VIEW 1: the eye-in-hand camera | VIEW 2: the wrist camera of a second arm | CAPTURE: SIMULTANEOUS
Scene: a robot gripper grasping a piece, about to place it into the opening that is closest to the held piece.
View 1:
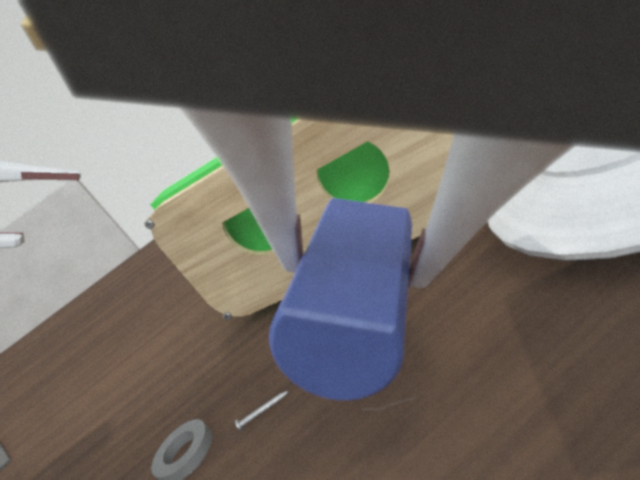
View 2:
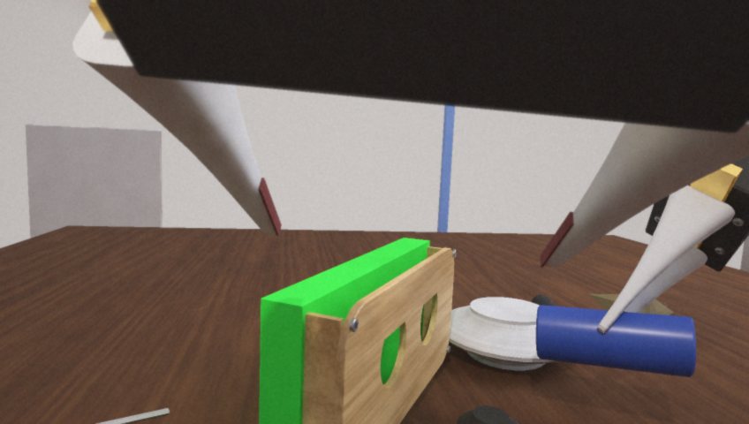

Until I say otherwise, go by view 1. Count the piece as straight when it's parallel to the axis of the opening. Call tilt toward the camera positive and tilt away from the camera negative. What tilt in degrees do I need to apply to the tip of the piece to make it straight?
+3°

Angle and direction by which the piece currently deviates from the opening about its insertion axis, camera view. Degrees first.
36° clockwise

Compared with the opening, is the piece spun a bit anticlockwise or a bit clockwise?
clockwise

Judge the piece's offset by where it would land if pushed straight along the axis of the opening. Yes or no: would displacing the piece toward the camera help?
No

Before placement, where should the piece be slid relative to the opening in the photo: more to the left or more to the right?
It should be slid more to the left.

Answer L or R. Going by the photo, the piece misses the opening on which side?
R

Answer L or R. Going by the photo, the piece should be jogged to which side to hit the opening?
L

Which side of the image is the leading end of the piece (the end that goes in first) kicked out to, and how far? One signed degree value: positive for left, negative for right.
-4°
